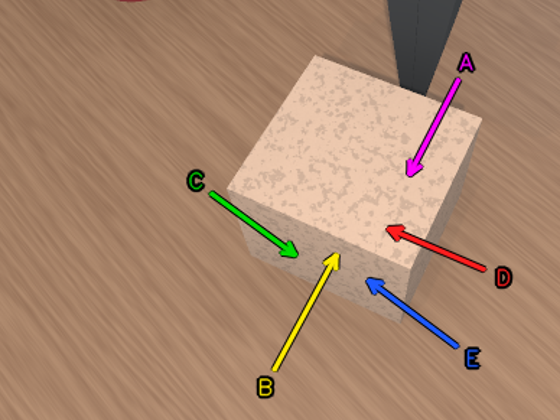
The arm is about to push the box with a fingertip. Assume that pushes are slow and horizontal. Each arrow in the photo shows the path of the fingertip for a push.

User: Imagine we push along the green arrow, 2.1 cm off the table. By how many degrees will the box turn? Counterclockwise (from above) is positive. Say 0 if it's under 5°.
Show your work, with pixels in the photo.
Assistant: The push goes from [211, 193] to [294, 254].
In the photo, it goes mostly right.
The center of mass is at [358, 191]. Projected to the push's height, it's at [358, 200].
The push's line passes below the center of mass.
Pushing right, below the center of mass, turns it counterclockwise.
Answer: 28
